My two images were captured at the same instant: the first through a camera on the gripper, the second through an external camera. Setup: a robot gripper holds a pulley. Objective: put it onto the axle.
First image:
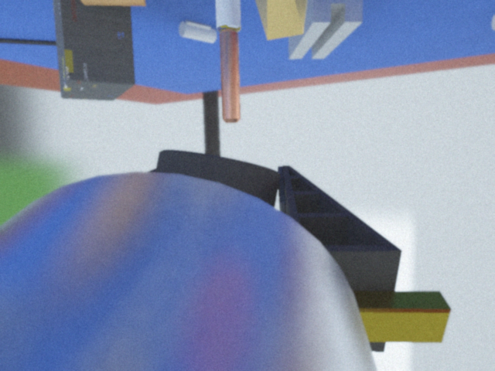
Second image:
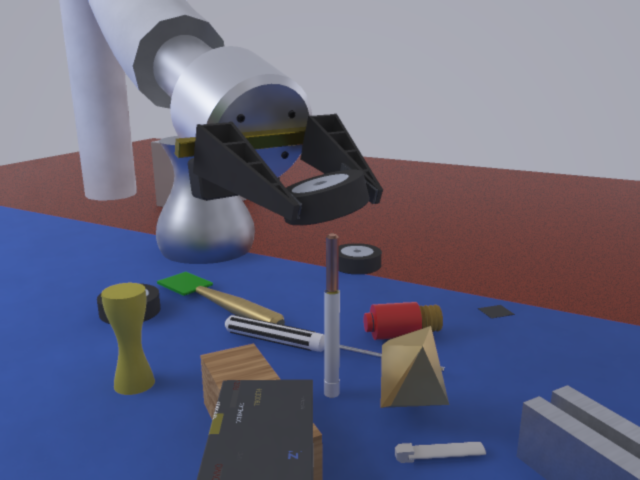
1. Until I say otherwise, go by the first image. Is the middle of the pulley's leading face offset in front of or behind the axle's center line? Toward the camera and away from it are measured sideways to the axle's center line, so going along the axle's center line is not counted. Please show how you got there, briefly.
The first image: leading end at (220, 163), axle at (231, 122)
The second image: leading end at (327, 210), axle at (332, 234)
Let g be the gap along the axis, d the offset away from the first image's camera, and s the offset to the right in the first image
s ≈ -4.5 mm
In the first image it looks 14.9 mm out along the axis: 1.0 g + 0.07 d = 14.9
In the second image it looks -2.8 mm across the axis (right is positive): 0.49 d + 0.87 s = -2.8
Solving: g = 14.7 mm, d = 2.3 mm
Answer: behind
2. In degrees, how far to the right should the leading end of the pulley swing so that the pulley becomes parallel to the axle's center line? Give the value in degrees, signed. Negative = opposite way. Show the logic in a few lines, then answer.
Leading end at (220, 163)
10 mm back along its center line: (216, 189)
If it were straight, that would be at (221, 189)
The difference has a component of 5.6 px to the left
At about 2.64 px/mm, that's 5.6 / 2.64 = 2.1 mm
Its tail end leans asin(2.1 / 10) = 12° that way, so its leading end points to the right
Answer: -12
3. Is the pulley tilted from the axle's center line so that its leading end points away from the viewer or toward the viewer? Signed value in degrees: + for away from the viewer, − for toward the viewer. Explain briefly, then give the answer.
If it were straight, the pulley would be seen about 92° from end-on
It's seen about 85° from end-on
Its tail end leans 92 - 85 = 7° toward the viewer, so its leading end points away from the viewer
Answer: 7
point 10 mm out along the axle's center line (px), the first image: (232, 150)
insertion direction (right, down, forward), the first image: [-0.03, -0.99, -0.11]
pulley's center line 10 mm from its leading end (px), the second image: (322, 192)
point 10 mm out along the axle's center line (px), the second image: (332, 217)
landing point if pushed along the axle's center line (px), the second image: (327, 237)
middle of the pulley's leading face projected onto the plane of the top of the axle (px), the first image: (219, 123)
